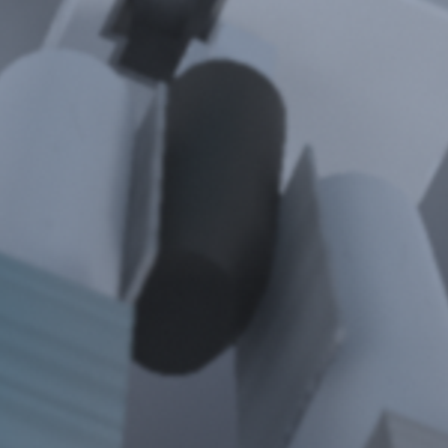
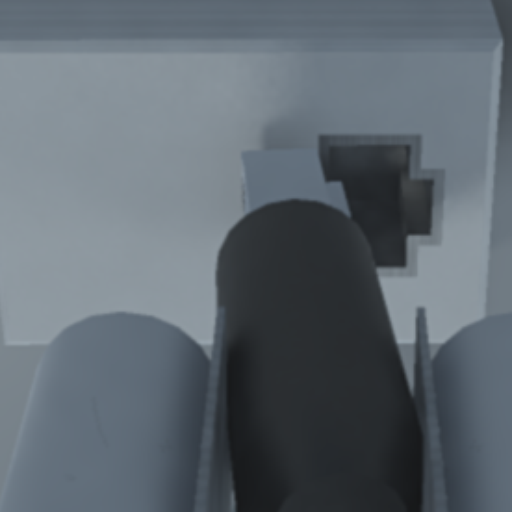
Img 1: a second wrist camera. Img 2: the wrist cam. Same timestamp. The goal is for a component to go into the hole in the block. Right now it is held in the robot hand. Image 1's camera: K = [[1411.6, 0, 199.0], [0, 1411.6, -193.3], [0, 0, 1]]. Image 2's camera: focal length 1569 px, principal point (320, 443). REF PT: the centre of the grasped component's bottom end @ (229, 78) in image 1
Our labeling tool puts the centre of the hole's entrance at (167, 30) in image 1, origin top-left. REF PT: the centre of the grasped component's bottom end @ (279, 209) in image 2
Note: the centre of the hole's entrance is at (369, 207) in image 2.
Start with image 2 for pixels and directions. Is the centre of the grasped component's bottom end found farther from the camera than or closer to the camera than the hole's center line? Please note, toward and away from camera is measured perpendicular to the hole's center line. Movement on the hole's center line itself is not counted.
Closer
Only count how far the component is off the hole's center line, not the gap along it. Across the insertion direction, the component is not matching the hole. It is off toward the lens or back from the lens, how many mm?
Toward the lens, 1 mm.
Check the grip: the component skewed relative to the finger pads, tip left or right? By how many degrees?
6° left
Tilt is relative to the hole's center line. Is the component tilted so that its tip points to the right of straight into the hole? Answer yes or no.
no
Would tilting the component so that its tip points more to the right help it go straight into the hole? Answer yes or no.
yes
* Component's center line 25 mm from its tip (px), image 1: (207, 173)
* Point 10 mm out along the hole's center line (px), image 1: (163, 64)
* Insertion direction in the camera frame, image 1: [0.02, -0.21, 0.98]
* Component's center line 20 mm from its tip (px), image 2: (299, 315)
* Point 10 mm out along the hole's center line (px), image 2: (372, 257)
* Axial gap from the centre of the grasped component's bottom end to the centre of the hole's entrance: 3 mm
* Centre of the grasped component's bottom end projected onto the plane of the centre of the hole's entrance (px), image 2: (280, 195)
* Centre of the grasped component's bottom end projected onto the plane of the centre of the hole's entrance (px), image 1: (228, 67)
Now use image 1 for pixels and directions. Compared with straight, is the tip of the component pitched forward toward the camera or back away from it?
The tip is pitched back away from the camera.
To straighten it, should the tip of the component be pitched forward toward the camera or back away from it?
The tip should be pitched forward toward the camera.
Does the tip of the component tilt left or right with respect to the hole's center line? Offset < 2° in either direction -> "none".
Right
